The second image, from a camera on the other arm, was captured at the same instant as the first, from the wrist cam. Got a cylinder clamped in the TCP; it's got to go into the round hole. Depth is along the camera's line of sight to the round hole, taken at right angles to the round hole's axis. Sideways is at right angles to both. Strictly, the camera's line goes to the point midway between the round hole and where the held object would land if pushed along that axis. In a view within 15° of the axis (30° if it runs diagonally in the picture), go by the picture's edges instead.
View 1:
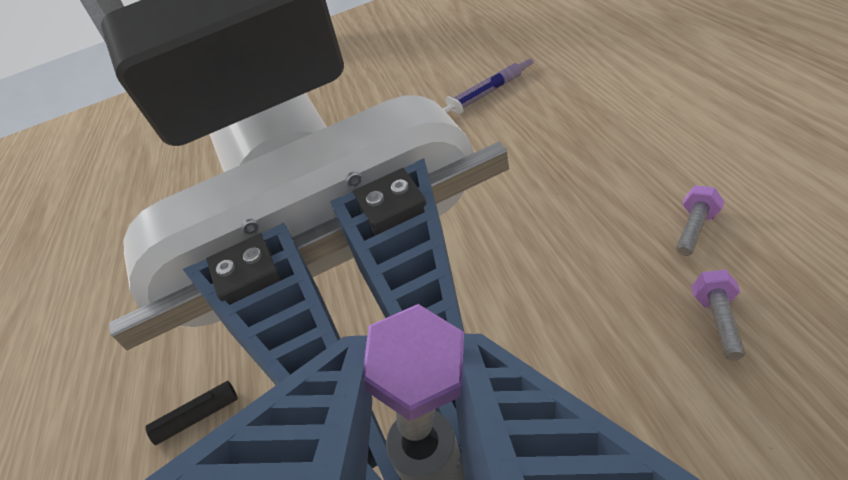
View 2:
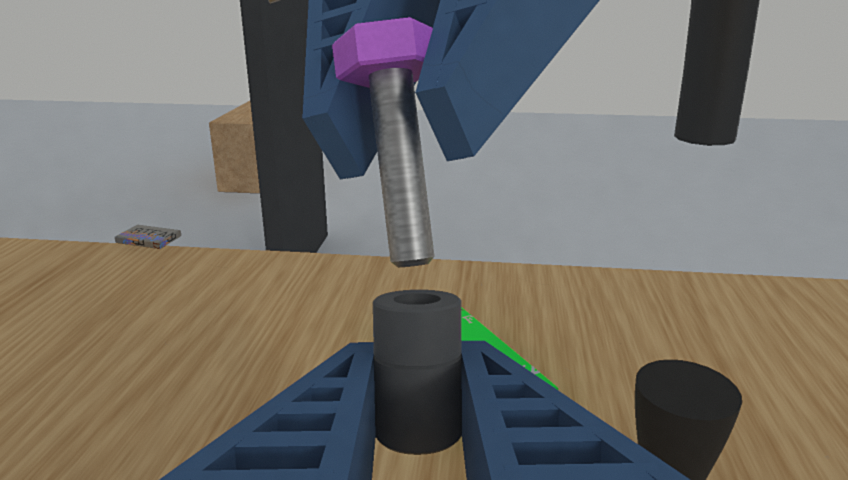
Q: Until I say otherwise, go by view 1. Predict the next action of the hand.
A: Swing the cylinder's back end 6 degrees left and 8 degrees farther from the camera, pivoting on its tip. Move the cylinder 0.001 m closer to the camera. Then push it straight in.
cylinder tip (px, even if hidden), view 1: x=415, y=424
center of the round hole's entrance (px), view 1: x=419, y=440
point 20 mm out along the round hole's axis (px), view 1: x=403, y=403
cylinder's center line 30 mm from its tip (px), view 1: x=414, y=371
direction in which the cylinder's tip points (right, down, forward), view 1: [-0.01, 0.54, 0.84]
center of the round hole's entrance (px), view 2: x=417, y=298
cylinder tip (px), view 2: x=413, y=265
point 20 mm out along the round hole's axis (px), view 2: x=415, y=177
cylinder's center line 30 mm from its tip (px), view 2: x=391, y=82
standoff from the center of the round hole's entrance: 0.006 m
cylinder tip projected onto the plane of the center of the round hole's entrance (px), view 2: x=413, y=300
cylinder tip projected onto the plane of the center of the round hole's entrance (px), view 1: x=419, y=434
